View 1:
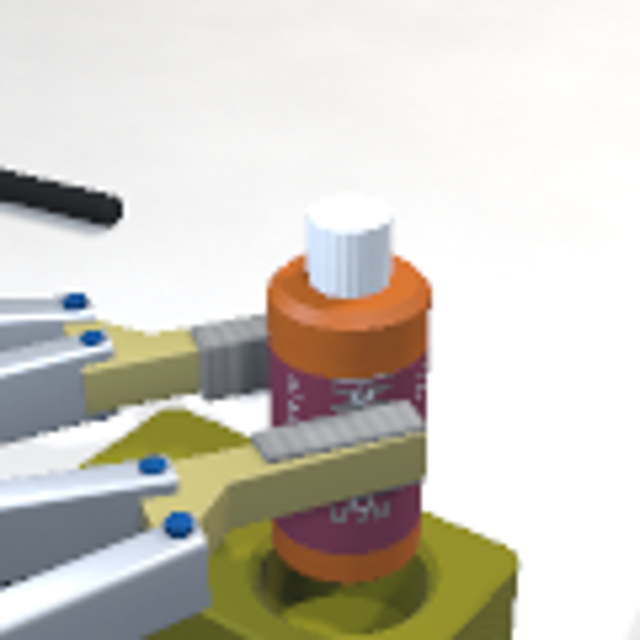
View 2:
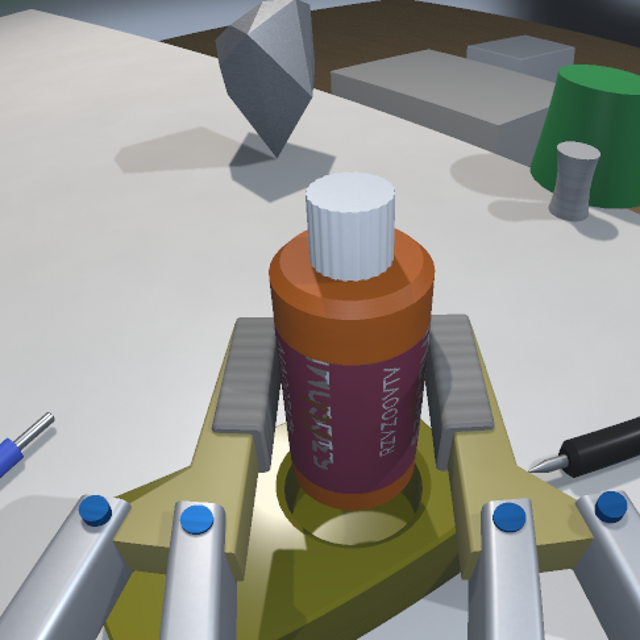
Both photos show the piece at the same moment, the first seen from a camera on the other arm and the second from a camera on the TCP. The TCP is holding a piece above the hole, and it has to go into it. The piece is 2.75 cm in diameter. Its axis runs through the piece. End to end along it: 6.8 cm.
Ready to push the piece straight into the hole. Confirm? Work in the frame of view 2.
Yes. It's lined up and straight, so slide it straight in.
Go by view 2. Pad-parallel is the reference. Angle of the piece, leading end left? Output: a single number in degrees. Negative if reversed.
0
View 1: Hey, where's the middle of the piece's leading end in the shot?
[345, 543]
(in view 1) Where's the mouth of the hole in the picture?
[343, 570]
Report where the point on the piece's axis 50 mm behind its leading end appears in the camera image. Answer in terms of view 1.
[348, 311]
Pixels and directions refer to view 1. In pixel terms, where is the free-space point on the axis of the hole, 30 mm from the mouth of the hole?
[345, 440]
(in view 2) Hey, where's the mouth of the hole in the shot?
[353, 481]
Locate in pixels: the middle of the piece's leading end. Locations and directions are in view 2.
[353, 464]
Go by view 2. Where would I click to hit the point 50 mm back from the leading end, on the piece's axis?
[352, 287]
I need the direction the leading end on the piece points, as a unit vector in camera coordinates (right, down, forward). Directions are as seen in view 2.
[0.05, 0.85, 0.53]
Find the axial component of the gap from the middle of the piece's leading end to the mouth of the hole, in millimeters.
6 mm
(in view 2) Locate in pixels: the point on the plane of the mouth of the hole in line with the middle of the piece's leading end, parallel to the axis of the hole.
[353, 479]
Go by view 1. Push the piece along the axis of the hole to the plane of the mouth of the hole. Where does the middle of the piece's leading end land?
[345, 569]
